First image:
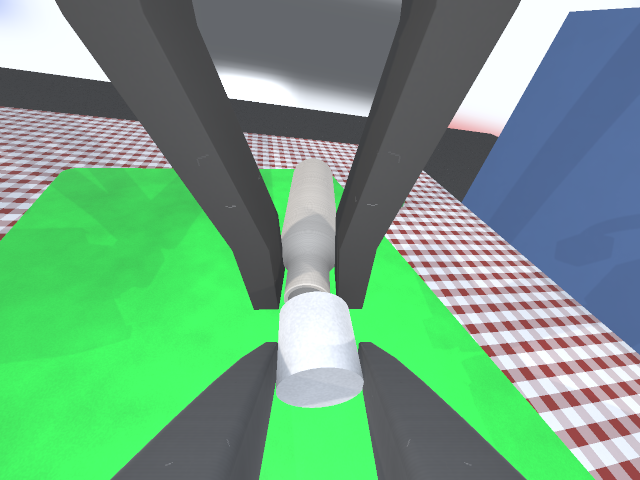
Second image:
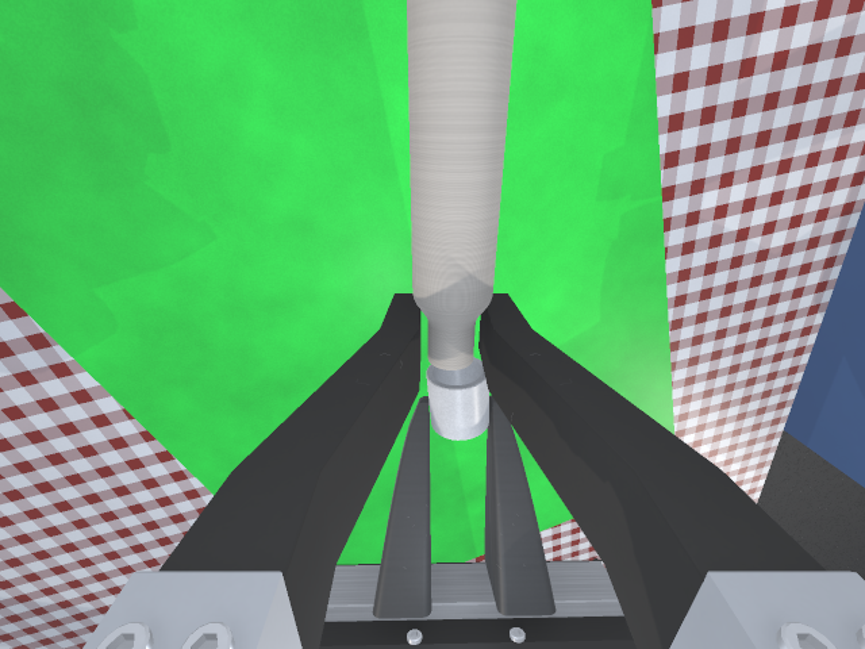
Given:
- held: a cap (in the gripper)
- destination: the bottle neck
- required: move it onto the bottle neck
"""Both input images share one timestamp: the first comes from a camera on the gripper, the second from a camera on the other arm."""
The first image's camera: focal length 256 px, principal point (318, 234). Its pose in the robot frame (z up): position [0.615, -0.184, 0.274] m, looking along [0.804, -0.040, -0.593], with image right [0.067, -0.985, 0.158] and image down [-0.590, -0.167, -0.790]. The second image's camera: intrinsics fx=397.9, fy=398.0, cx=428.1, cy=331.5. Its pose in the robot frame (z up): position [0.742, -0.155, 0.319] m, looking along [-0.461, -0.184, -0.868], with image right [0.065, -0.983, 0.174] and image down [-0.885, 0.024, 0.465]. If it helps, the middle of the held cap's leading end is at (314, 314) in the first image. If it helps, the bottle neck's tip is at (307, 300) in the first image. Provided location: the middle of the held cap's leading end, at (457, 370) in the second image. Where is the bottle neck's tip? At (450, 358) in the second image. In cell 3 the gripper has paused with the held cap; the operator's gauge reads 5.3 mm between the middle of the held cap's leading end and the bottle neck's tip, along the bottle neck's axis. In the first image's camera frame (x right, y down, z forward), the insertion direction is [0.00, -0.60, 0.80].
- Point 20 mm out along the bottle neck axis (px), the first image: (304, 359)
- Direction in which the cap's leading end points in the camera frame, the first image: [-0.08, -0.59, 0.80]
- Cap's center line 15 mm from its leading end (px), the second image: (459, 404)
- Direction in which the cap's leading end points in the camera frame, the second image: [-0.08, -0.88, -0.47]
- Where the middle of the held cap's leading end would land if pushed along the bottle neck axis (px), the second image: (457, 358)
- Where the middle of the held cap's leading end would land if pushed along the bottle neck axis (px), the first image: (314, 300)

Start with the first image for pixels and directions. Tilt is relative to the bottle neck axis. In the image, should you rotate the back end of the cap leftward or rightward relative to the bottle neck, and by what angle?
Leftward, 5°

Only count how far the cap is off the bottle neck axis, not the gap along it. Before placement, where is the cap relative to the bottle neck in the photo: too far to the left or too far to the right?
It's too far to the right.

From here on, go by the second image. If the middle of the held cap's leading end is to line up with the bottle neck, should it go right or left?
Left

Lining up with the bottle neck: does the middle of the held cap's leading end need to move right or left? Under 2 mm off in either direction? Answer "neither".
Left
